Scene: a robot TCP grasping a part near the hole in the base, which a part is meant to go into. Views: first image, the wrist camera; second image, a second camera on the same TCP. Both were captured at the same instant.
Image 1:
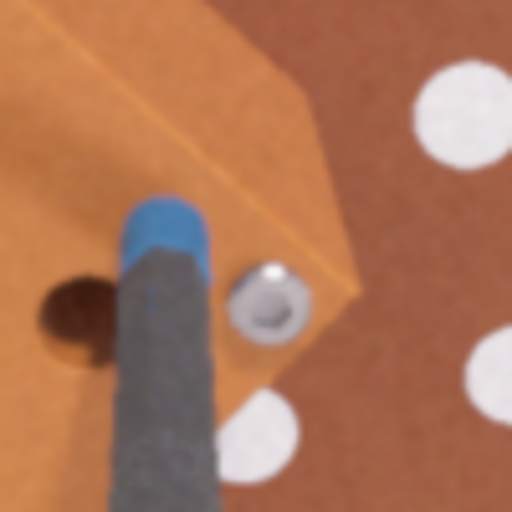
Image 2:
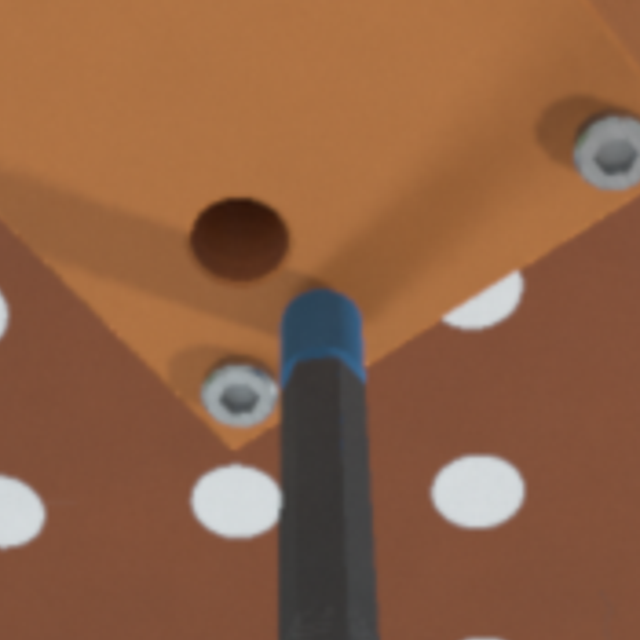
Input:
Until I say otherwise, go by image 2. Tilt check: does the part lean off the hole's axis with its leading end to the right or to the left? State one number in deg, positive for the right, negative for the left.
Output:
-1
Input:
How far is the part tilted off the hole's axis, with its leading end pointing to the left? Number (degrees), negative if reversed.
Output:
+1
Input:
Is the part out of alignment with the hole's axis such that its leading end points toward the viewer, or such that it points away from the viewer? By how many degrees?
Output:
1 degree away
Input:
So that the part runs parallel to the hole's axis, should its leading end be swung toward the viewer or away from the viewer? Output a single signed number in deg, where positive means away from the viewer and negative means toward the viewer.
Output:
-1
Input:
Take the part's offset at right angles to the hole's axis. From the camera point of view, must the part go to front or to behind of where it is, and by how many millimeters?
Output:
To front, 7.1 mm
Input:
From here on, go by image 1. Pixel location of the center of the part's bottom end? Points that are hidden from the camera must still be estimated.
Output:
(165, 233)
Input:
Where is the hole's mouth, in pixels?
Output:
(87, 324)
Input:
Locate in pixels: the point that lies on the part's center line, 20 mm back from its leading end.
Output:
(165, 331)
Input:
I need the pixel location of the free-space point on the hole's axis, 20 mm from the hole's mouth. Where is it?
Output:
(86, 437)
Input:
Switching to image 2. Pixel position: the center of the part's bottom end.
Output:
(321, 318)
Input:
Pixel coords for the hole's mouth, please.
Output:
(239, 242)
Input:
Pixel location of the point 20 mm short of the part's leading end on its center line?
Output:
(324, 451)
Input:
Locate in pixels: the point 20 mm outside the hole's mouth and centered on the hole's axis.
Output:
(226, 375)
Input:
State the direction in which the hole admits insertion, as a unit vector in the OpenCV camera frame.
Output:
[0.02, -0.55, 0.84]
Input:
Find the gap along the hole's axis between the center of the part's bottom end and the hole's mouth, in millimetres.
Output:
0.2
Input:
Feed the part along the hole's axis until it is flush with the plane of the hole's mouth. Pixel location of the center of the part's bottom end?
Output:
(321, 316)
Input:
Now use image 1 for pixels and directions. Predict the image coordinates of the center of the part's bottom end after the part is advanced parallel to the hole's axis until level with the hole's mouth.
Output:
(165, 232)
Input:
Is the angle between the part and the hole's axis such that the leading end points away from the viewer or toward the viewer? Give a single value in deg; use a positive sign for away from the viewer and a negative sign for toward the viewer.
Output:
+1
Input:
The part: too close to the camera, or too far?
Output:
Too close
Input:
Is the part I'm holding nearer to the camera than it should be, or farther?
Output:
It's nearer than it should be.
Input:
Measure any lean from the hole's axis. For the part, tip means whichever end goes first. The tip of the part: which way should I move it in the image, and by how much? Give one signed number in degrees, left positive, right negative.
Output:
2°
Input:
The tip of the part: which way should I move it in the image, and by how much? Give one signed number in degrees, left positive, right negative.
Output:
2°
